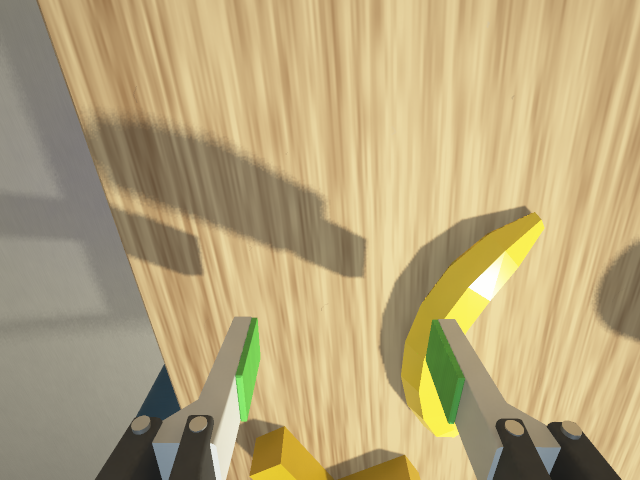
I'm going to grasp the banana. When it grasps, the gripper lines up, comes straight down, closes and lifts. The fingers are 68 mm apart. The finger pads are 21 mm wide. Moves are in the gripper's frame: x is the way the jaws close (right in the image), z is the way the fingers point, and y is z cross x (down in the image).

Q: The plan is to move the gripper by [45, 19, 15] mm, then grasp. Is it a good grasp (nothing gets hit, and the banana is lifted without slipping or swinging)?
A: No

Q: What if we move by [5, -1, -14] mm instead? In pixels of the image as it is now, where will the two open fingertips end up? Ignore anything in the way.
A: [267, 360] and [452, 362]

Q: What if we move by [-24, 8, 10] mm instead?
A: [208, 336] and [364, 338]
